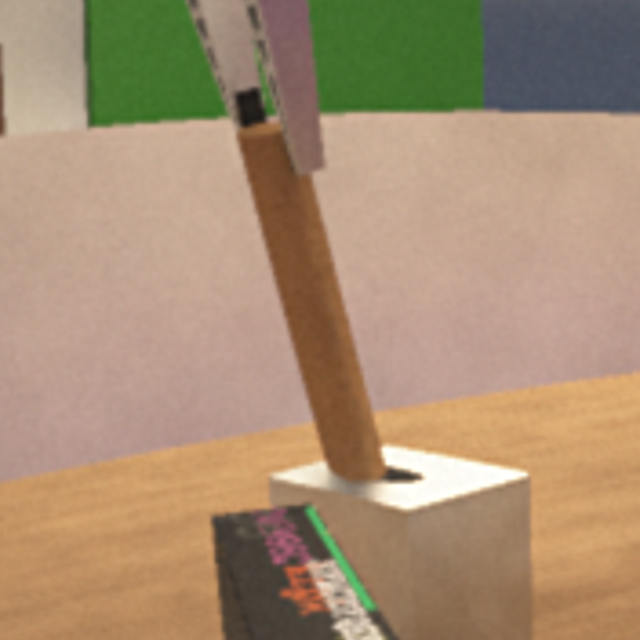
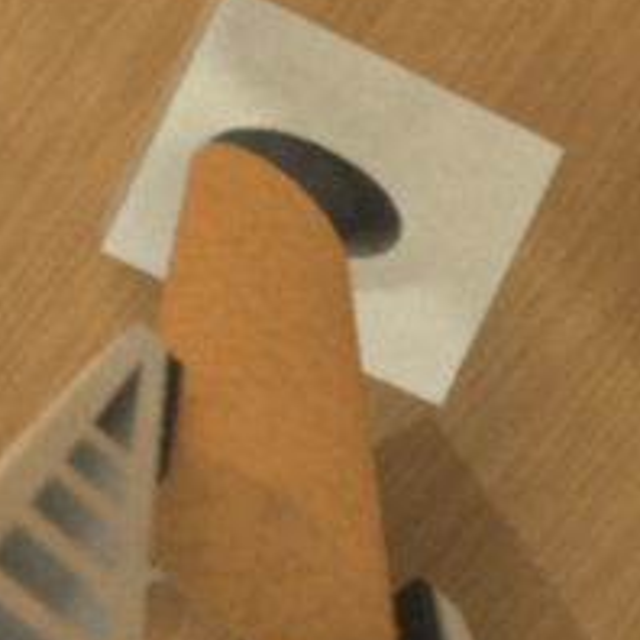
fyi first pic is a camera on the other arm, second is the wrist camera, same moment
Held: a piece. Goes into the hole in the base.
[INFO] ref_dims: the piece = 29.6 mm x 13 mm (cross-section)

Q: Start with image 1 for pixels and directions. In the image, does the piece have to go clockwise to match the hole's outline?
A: No.
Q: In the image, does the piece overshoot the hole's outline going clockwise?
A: Yes.
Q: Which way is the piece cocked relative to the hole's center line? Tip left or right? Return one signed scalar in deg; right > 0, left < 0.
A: 11
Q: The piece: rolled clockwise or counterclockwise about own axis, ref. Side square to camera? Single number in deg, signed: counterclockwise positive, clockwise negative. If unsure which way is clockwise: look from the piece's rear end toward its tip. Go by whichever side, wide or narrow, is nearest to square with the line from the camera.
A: 16
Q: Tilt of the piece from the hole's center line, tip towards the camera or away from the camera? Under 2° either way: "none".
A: away
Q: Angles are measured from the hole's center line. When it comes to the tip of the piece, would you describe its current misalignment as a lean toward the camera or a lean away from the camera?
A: Away
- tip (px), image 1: [355, 464]
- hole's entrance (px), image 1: [380, 472]
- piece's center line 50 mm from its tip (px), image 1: [306, 283]
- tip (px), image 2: [270, 221]
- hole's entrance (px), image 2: [303, 193]
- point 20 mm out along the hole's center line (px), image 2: [324, 206]
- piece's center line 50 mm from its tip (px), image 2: [267, 370]
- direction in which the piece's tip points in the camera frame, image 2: [0.00, -0.27, 0.96]
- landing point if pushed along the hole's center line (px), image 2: [268, 219]
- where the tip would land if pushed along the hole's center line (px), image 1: [356, 475]
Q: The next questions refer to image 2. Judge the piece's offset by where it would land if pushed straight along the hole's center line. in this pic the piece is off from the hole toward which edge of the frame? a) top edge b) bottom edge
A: b
